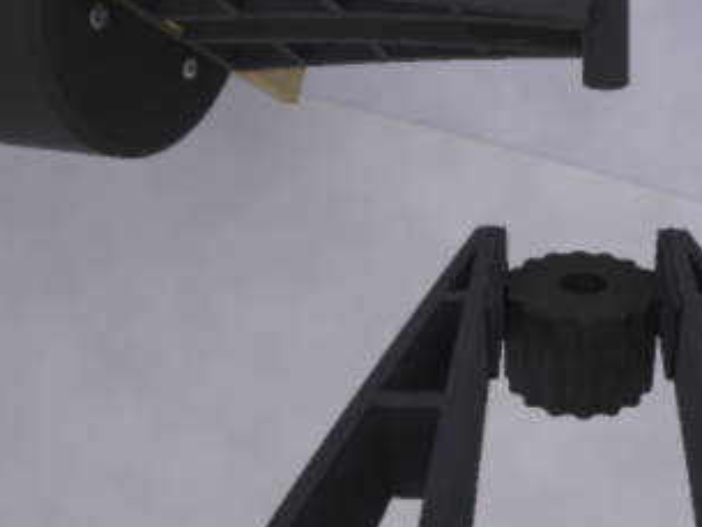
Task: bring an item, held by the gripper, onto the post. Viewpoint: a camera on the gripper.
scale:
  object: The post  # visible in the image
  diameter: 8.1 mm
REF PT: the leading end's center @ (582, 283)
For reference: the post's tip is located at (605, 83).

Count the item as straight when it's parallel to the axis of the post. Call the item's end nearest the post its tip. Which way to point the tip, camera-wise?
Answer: Away from the camera.

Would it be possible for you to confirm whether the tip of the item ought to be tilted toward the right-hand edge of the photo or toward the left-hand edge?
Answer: It ought to be tilted toward the left-hand edge.

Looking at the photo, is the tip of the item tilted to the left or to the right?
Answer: To the right.

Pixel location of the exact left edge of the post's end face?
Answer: (582, 83)

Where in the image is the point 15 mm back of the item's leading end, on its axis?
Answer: (580, 360)

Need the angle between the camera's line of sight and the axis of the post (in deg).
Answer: 72°

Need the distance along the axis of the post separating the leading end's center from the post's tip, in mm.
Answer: 34.7 mm

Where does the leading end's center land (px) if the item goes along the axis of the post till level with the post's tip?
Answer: (585, 80)
